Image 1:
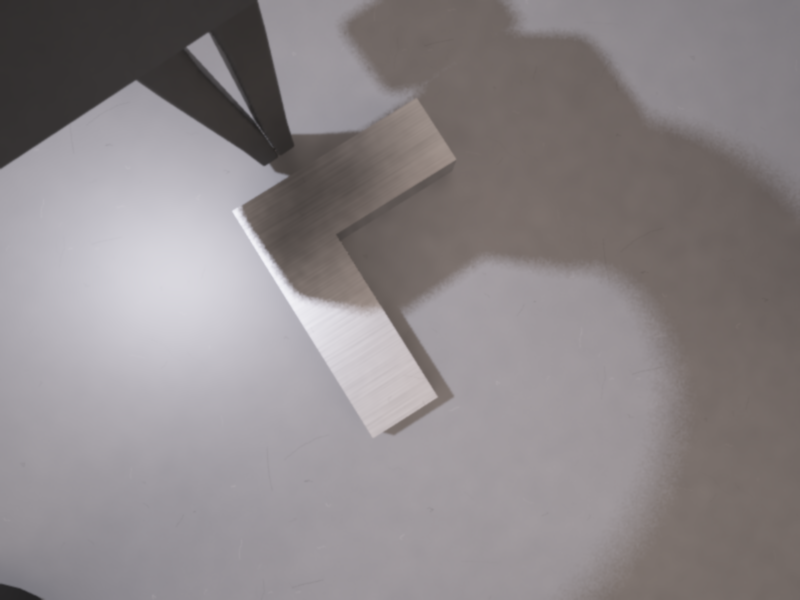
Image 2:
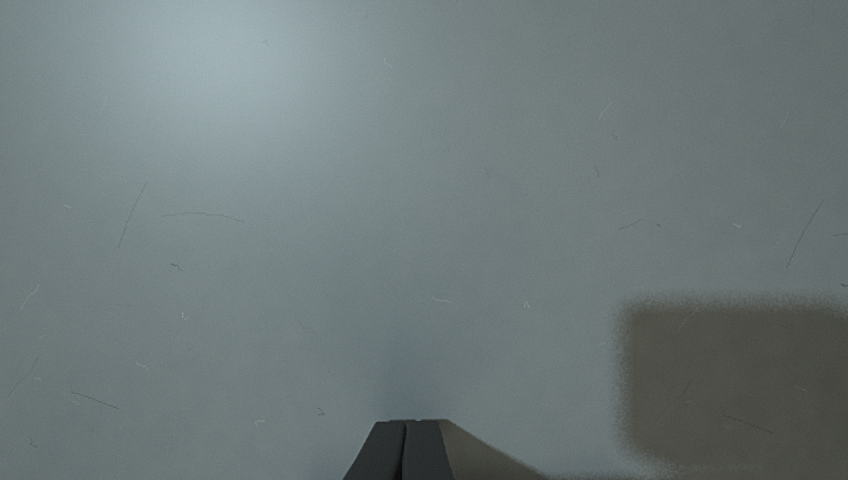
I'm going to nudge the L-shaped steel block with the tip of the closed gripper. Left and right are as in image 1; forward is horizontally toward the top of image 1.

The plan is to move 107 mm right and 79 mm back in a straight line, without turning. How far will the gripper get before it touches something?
About 13 mm
